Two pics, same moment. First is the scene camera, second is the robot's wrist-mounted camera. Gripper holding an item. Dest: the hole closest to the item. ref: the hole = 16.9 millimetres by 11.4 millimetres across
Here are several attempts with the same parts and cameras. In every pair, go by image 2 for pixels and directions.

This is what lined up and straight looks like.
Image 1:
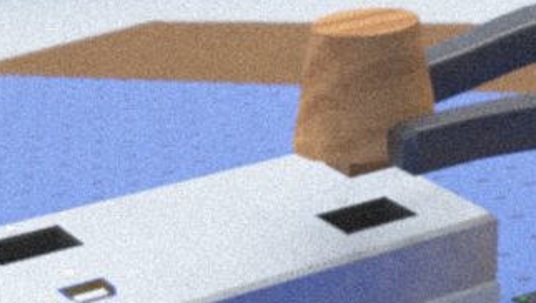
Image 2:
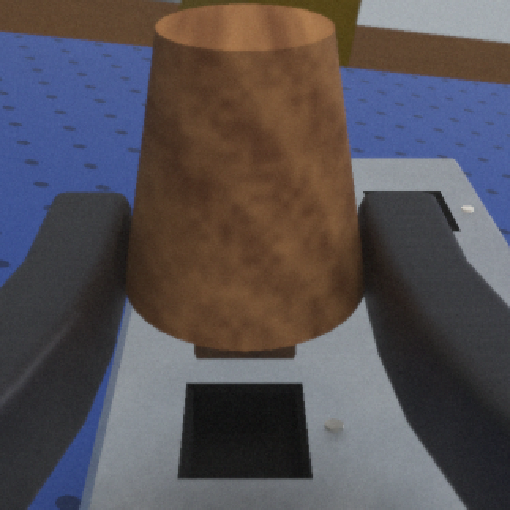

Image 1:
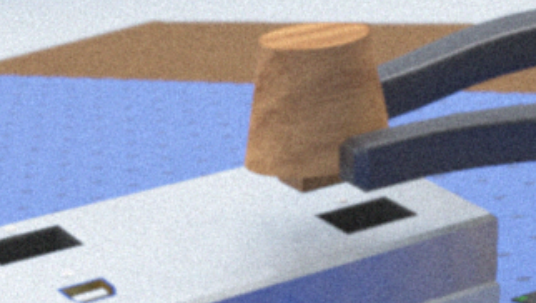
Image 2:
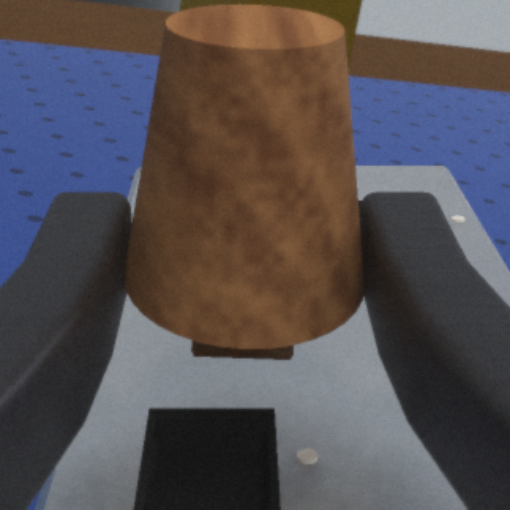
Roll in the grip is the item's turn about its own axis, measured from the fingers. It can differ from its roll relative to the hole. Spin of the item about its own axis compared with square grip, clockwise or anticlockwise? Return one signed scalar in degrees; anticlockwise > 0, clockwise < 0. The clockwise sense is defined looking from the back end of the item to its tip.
0
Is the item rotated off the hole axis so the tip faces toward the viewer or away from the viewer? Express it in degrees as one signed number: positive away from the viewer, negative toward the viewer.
0
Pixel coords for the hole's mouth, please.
(209, 458)
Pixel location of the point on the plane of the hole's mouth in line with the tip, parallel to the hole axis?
(241, 407)

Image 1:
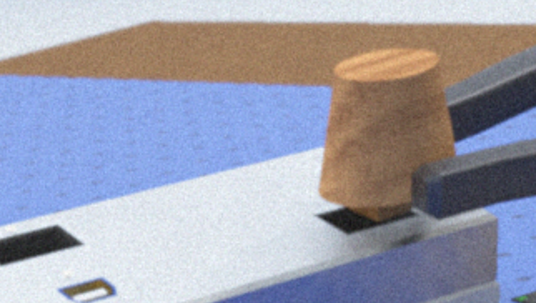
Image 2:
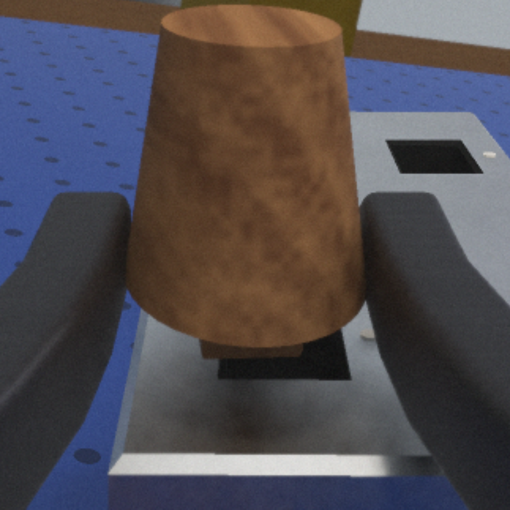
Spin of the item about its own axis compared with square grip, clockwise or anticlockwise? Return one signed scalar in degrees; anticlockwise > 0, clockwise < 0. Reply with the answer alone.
7
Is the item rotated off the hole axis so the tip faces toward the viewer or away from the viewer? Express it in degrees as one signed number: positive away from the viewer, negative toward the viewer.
-1
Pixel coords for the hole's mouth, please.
(281, 336)
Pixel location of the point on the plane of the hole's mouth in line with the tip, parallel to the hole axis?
(242, 350)
